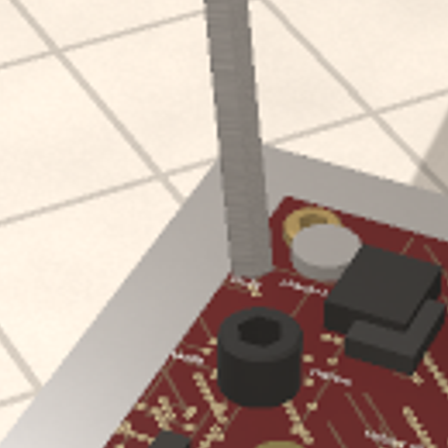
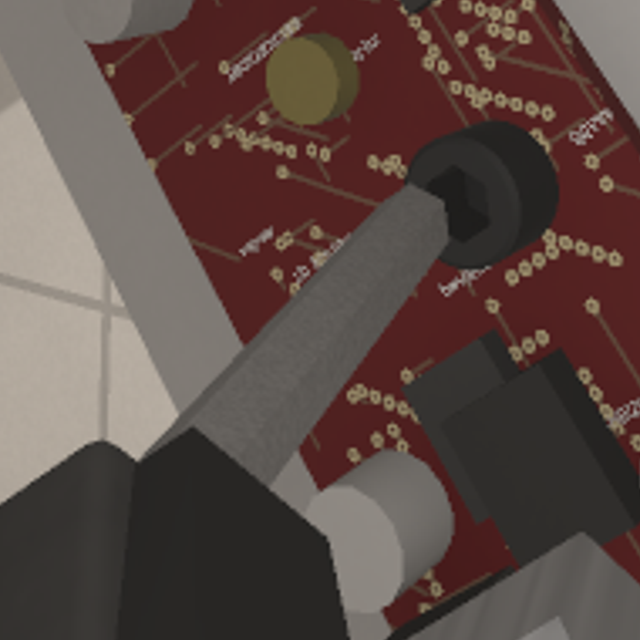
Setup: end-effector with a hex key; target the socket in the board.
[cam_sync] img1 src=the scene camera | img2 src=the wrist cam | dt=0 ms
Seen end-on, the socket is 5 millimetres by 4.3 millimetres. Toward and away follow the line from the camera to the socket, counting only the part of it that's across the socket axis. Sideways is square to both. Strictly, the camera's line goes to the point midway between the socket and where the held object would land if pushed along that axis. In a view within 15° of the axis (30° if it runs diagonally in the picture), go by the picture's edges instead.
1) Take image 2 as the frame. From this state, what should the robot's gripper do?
Tilt the hex key's back end 8 degrees up in the image and 13 degrees away from the camera, pivoting on its tip. Shift the hex key 1.1 mm away from the camera. Then push it straight in.
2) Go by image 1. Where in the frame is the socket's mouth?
(260, 331)
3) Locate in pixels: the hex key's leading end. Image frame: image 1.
(252, 270)
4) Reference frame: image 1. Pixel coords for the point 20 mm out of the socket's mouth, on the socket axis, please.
(266, 168)
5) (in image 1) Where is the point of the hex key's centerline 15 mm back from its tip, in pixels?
(238, 127)
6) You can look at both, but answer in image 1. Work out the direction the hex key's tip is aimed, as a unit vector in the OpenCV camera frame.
[0.08, 0.90, 0.44]
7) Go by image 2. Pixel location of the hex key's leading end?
(415, 220)
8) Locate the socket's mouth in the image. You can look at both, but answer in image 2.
(457, 204)
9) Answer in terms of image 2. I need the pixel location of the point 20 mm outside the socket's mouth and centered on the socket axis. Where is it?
(291, 282)
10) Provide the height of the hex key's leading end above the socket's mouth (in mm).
7.4
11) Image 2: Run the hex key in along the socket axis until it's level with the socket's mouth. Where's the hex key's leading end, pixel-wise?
(469, 195)
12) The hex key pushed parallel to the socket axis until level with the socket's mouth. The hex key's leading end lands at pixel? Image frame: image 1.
(250, 328)
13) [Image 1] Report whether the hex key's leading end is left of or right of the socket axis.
left
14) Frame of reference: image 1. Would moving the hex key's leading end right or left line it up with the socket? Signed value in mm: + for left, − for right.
-1.0
